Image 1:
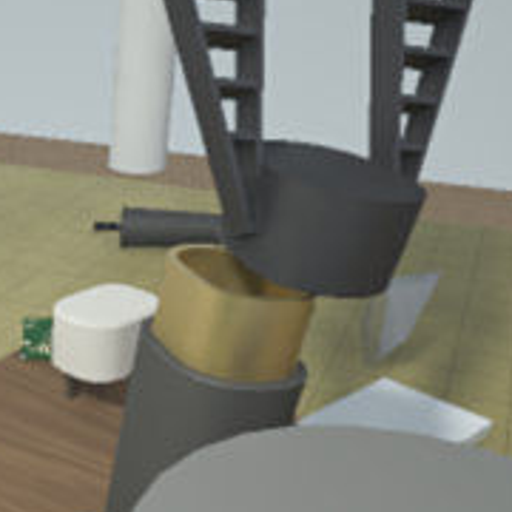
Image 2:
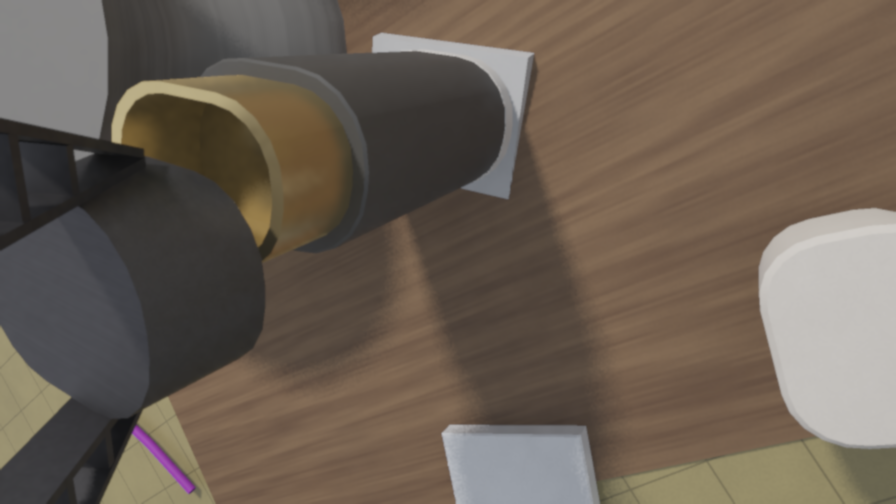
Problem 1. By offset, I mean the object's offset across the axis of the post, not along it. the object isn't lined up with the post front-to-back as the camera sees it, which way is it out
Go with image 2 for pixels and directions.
back, away from the camera
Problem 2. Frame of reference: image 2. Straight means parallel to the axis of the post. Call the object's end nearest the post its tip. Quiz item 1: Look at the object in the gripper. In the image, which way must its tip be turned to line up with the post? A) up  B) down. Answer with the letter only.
A
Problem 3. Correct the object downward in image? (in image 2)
No
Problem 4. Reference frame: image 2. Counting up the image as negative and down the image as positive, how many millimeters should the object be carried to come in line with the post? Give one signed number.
-14 mm
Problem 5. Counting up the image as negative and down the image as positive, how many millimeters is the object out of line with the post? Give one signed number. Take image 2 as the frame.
+14 mm
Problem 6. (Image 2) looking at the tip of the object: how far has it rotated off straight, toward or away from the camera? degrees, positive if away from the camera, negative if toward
-4°
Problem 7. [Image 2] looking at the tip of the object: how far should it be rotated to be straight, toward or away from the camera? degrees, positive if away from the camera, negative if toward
+4°
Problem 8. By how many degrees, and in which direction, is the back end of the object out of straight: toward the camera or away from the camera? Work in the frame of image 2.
4°, away from the camera
